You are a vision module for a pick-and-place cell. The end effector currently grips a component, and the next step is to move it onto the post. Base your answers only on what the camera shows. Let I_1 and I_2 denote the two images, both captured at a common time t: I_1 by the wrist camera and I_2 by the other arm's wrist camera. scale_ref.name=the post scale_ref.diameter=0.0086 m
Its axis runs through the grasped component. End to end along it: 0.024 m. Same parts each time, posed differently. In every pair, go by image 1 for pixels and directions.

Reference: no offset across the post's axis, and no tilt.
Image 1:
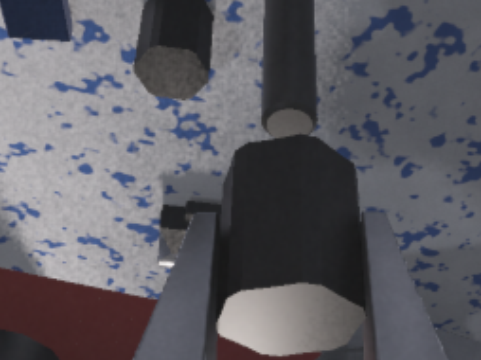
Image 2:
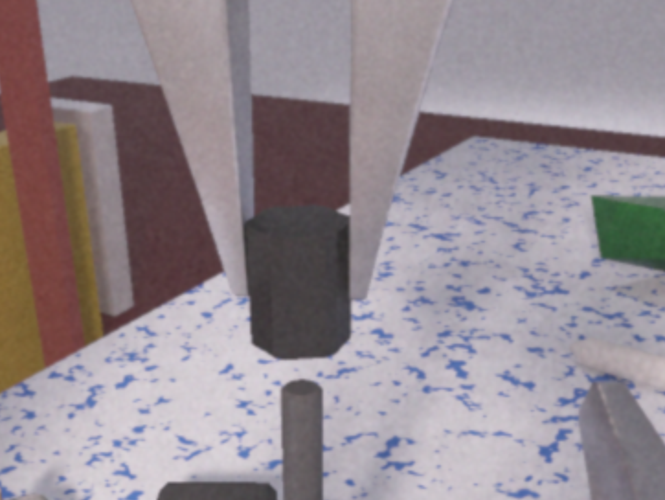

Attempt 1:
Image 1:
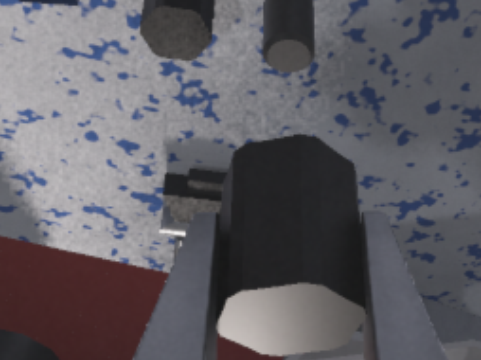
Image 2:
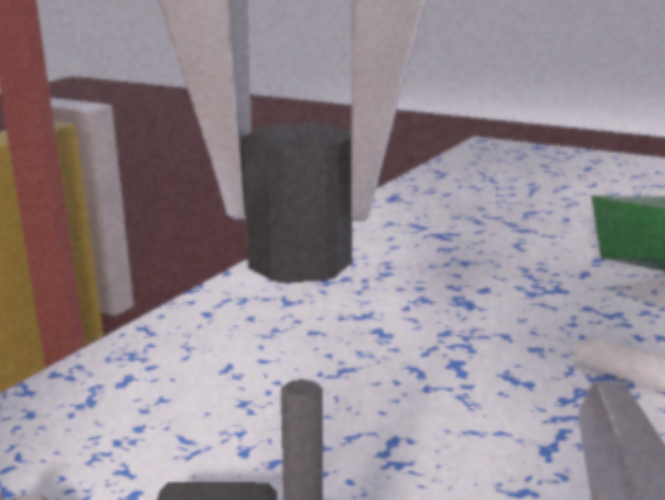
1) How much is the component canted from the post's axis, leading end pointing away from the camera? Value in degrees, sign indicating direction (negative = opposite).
0

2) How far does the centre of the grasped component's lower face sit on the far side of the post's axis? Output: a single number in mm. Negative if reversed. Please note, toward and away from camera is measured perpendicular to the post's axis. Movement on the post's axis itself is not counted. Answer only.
-0.1

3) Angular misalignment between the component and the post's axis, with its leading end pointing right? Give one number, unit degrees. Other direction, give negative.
0

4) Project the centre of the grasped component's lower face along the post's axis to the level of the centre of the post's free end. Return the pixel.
[288, 56]

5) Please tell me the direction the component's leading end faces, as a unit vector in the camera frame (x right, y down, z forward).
[-0.02, -0.83, 0.55]

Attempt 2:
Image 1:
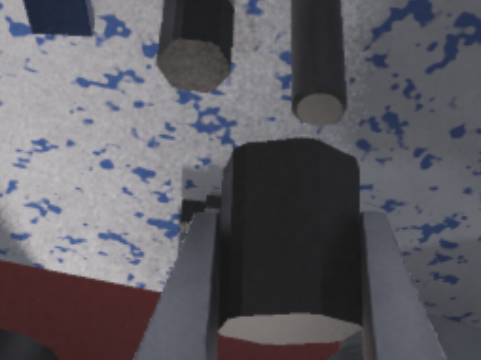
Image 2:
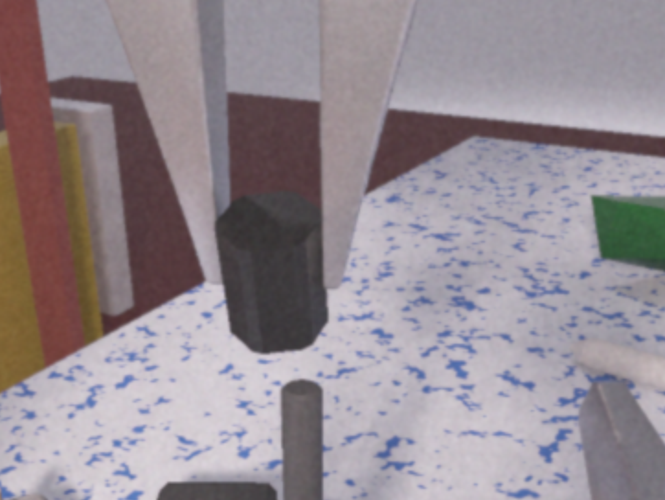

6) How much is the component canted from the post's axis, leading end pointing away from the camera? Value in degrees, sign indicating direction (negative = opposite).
-16

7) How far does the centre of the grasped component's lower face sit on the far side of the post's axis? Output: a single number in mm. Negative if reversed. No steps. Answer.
-1.8

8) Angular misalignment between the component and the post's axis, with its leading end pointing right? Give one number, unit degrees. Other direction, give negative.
+1

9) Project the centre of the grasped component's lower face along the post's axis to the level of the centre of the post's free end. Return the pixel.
[290, 101]

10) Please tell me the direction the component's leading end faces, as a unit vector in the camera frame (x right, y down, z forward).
[0.00, -0.95, 0.31]

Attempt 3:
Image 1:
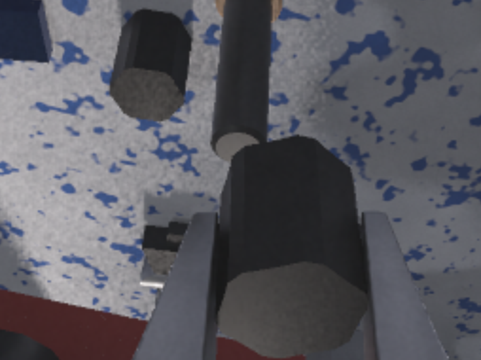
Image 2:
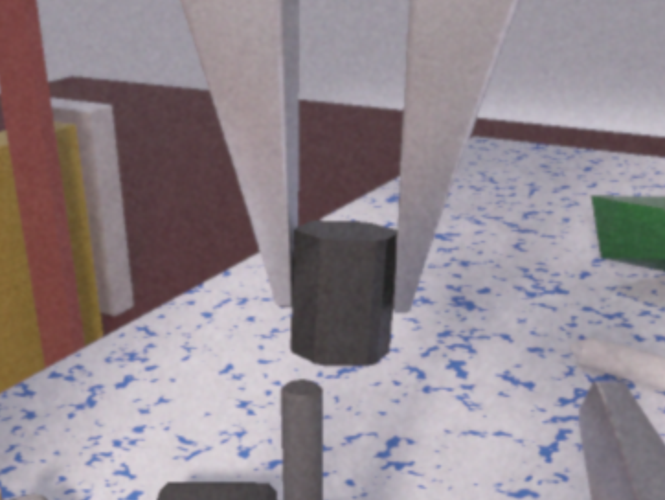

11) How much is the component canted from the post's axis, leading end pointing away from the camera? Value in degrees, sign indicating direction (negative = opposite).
+8

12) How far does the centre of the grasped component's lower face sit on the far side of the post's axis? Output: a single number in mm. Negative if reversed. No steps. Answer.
-1.0

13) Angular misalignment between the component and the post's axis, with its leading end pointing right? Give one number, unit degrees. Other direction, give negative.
-2

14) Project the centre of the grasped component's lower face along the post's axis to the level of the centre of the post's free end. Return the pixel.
[287, 146]

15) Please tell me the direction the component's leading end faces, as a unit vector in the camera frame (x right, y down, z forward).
[-0.04, -0.73, 0.68]
